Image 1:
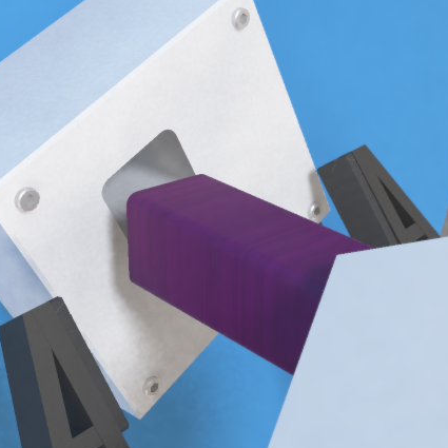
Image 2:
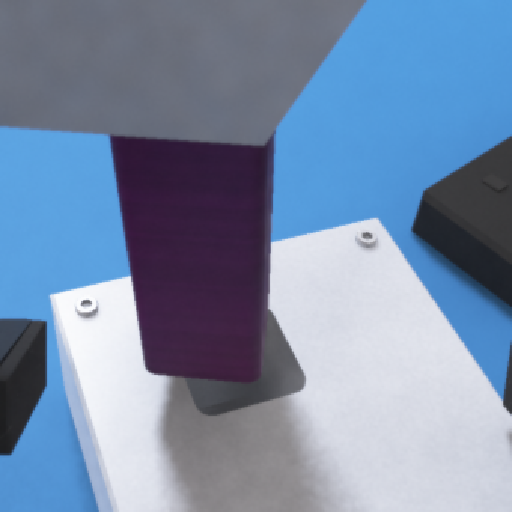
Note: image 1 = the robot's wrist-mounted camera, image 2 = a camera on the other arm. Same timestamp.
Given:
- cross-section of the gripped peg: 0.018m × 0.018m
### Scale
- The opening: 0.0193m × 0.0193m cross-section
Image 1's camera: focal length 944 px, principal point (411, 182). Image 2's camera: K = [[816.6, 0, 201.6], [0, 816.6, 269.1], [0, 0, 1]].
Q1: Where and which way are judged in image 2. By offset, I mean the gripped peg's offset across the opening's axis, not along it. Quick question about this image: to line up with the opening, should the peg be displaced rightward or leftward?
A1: It should be displaced rightward.
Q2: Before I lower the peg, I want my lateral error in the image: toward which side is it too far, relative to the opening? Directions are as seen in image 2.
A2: The left.
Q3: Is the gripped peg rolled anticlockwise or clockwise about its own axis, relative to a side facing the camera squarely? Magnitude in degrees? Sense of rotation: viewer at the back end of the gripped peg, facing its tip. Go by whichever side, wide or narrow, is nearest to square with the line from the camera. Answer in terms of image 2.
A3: clockwise, 10 deg
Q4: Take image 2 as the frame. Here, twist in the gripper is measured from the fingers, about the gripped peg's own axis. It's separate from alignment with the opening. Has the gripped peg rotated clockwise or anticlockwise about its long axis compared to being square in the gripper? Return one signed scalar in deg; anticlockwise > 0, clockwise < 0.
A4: -30
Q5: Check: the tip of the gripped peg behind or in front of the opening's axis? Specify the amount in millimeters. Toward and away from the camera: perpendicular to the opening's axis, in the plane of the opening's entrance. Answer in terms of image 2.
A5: in front, 3 mm
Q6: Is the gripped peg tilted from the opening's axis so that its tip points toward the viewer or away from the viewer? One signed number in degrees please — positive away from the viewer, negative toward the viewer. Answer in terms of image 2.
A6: 0
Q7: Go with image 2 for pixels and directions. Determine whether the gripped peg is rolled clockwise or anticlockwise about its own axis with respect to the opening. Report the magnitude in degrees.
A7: clockwise, 27 deg
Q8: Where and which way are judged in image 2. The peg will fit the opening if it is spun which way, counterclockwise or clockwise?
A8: counterclockwise
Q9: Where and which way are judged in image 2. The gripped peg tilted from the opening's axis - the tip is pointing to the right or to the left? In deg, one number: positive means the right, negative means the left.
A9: 4
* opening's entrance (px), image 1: (154, 192)
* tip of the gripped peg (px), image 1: (170, 228)
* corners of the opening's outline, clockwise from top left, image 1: (97, 188), (170, 123), (205, 195), (139, 259)
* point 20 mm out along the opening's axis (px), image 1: (228, 221)
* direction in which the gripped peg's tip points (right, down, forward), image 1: [-0.76, -0.28, 0.59]
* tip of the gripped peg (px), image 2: (208, 331)
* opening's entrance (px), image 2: (236, 357)
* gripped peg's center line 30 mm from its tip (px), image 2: (201, 190)
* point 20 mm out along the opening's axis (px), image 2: (245, 279)
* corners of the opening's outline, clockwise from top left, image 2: (164, 327), (267, 301), (311, 388), (201, 419)
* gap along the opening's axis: 10 mm
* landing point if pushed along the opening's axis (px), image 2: (205, 367)
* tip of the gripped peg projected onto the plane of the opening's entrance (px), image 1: (135, 213)
